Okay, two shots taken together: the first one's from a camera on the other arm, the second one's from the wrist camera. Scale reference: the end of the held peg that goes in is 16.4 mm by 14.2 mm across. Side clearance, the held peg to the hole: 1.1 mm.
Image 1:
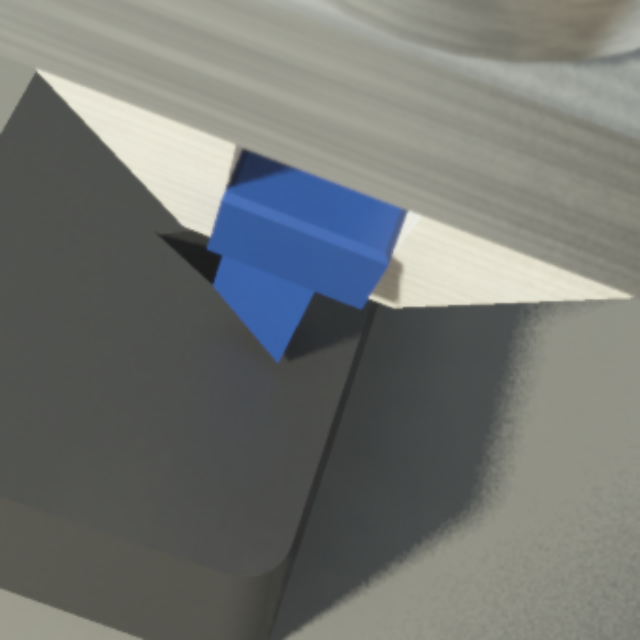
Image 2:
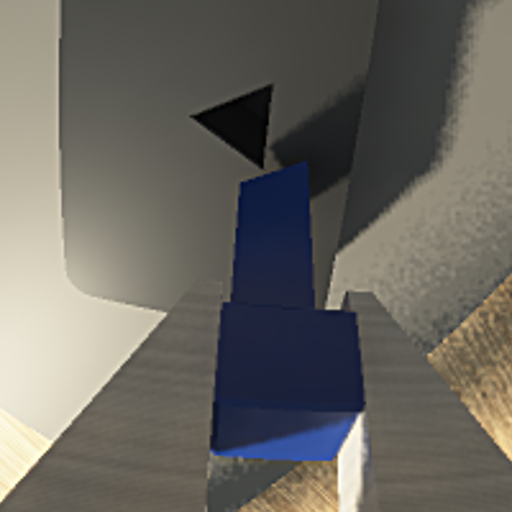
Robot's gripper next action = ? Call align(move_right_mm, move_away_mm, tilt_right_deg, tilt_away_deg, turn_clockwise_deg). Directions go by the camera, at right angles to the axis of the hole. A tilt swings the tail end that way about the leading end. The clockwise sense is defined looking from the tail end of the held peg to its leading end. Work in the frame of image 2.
align(-13.1, -9.0, -11, -15, -1)
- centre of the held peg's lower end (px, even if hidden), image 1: (266, 309)
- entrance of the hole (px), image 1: (223, 251)
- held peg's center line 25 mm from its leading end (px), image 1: (290, 255)
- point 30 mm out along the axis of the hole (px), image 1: (238, 130)
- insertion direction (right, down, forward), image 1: [0.00, 0.63, 0.77]
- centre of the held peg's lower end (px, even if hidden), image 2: (281, 183)
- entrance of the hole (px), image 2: (242, 123)
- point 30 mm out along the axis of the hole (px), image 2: (215, 175)
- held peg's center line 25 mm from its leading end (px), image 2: (281, 266)
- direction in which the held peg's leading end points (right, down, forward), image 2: [0.00, -0.59, 0.81]
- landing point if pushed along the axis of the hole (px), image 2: (282, 177)
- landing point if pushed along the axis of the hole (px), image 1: (264, 322)
